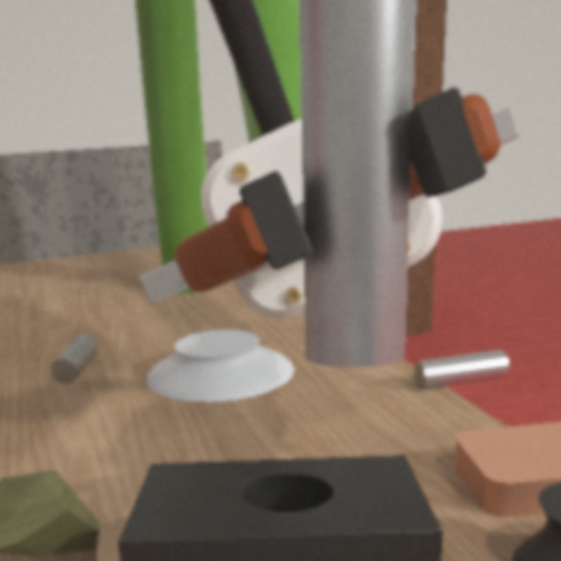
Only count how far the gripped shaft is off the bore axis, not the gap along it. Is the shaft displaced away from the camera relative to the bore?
No
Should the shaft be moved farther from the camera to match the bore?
Yes
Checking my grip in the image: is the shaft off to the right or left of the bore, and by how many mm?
Right, 11.3 mm
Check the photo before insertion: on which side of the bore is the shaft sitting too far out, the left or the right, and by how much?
The right, 11.3 mm
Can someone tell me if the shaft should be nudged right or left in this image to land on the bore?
It should be nudged left.
